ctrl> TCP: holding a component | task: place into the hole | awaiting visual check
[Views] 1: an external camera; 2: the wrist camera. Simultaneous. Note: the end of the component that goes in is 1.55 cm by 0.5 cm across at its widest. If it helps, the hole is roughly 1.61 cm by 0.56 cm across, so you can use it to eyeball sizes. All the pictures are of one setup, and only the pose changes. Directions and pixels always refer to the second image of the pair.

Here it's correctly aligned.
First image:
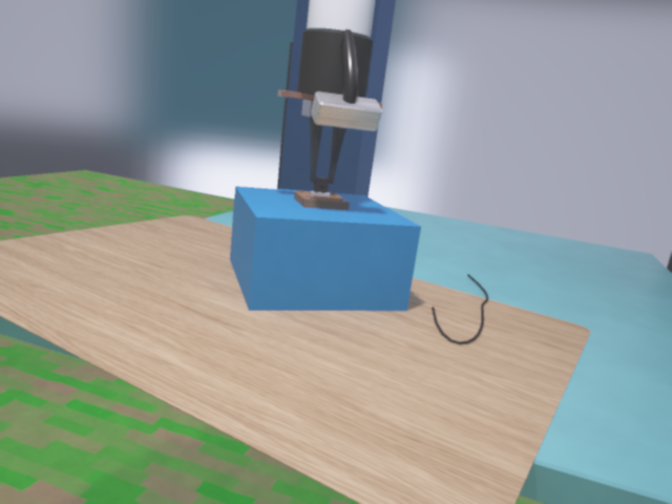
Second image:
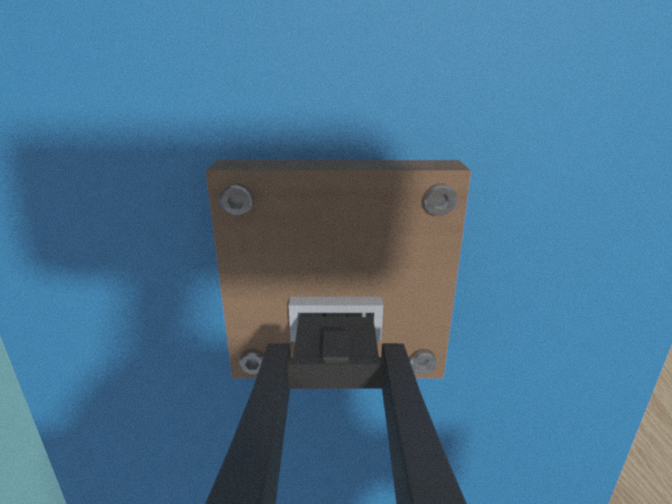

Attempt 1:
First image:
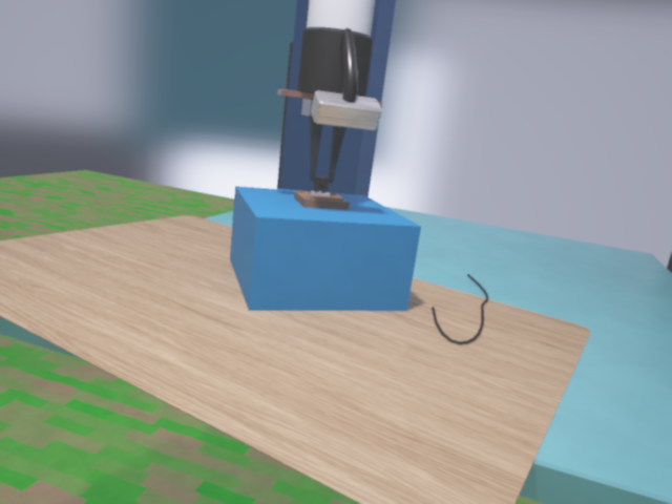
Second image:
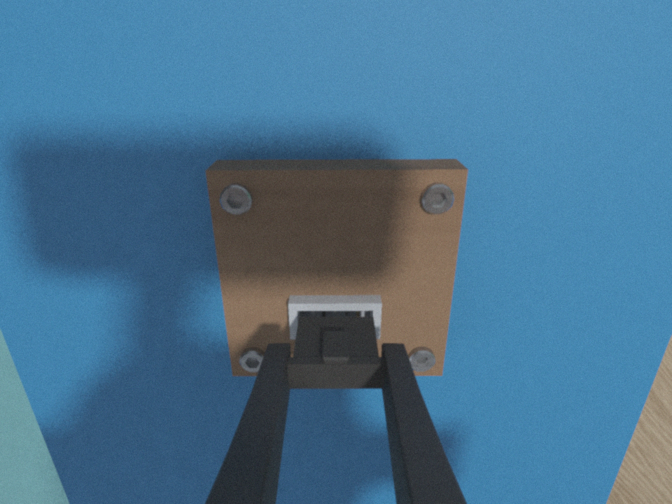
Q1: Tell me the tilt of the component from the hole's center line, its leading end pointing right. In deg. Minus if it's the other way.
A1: 0
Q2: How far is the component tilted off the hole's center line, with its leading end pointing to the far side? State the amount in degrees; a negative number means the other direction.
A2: 0
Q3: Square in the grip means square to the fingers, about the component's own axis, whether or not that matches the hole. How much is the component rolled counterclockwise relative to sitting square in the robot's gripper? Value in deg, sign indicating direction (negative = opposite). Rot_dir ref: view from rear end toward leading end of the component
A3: 0
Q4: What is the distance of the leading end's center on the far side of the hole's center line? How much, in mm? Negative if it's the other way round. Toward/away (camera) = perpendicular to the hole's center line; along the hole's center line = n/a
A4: 0
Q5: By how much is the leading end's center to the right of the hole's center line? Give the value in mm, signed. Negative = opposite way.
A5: 0
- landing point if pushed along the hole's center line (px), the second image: (336, 321)
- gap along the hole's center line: 2 mm

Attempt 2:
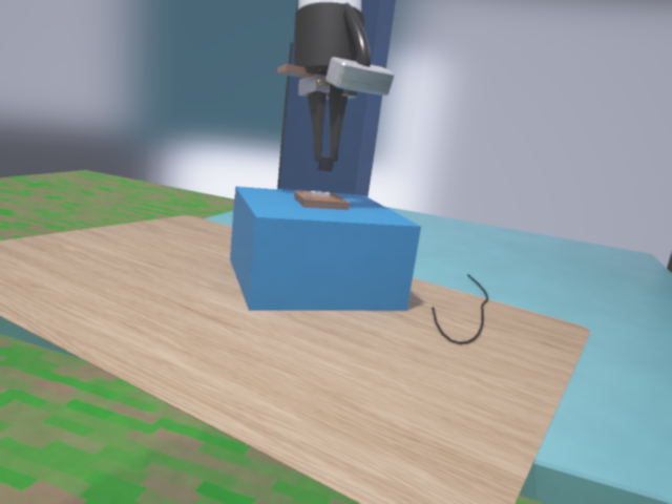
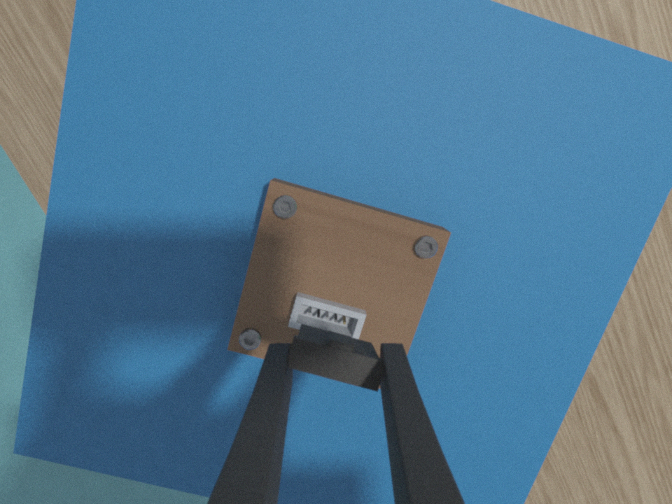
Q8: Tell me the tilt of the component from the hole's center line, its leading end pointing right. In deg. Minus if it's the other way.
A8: -1
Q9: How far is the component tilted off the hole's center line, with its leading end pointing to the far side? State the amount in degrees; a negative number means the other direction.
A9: 13
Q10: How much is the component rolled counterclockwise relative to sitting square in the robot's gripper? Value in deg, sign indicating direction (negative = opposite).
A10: -16
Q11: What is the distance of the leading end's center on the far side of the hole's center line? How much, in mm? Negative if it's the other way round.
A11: -5
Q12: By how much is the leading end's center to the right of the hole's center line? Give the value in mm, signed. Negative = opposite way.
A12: 1
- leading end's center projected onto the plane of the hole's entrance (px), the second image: (332, 302)
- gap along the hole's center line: 25 mm

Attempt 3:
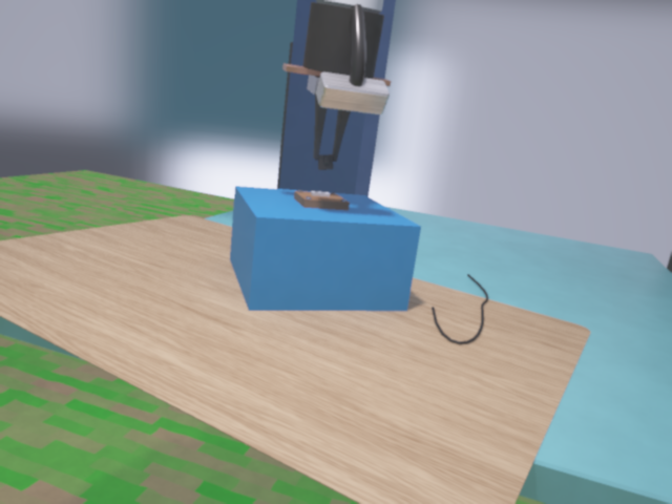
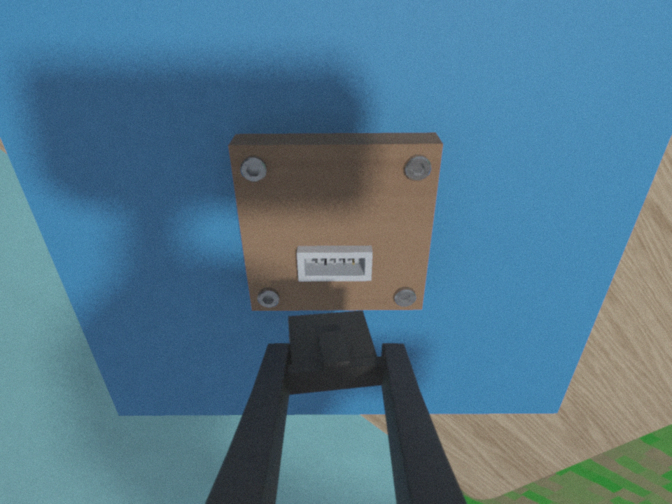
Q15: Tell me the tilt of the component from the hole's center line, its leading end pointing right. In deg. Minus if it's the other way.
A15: -8
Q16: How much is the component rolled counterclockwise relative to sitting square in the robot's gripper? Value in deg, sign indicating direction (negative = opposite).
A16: -1
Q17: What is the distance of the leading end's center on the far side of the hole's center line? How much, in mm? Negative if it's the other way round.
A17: -4
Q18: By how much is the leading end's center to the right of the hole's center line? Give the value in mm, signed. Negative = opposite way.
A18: -2
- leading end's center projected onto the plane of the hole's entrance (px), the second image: (327, 253)
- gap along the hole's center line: 26 mm

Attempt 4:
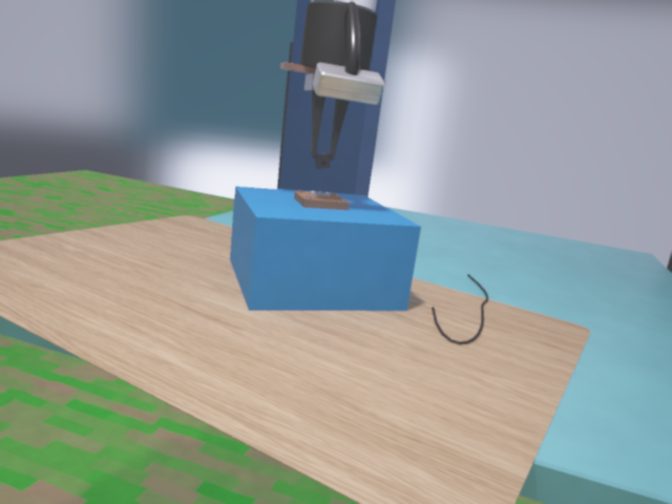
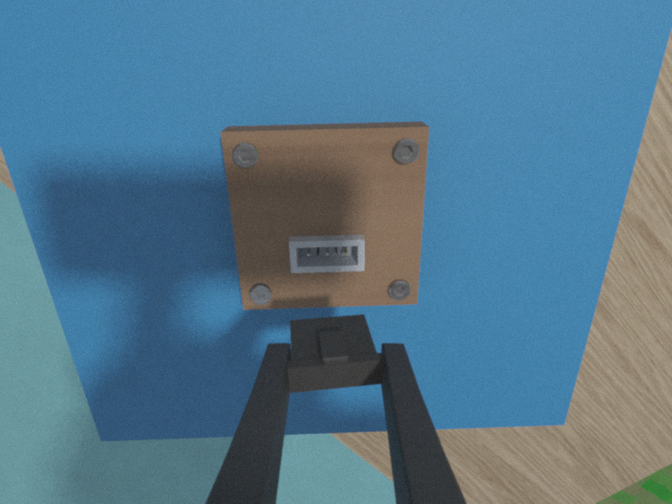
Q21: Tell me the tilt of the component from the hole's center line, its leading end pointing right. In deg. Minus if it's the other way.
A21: -5
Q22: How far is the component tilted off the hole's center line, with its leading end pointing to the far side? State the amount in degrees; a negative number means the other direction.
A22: 0
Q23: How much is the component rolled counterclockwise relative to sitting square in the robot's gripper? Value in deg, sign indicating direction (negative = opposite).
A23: 1
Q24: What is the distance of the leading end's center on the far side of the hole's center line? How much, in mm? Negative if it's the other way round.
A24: 4
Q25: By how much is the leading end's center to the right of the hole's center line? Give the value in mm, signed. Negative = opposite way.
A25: 0
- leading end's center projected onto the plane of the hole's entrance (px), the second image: (326, 268)
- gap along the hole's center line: 27 mm

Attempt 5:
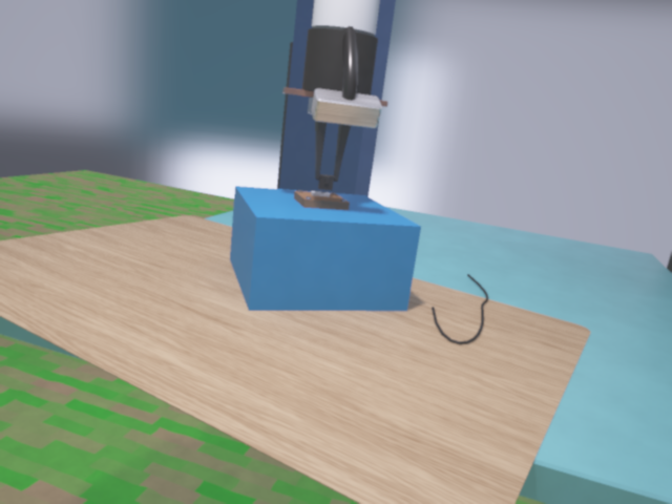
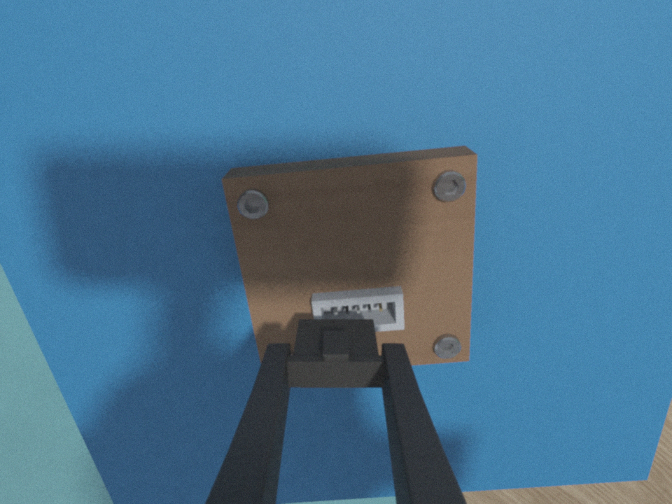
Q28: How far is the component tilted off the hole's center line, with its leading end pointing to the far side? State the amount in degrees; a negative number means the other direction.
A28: 4
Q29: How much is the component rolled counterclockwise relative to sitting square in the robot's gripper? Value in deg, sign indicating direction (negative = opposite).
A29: 0
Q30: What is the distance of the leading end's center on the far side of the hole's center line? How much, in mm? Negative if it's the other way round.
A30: 1
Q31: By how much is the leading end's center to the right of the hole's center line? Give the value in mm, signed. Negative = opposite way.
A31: -5
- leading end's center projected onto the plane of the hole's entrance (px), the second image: (336, 318)
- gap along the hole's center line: 4 mm
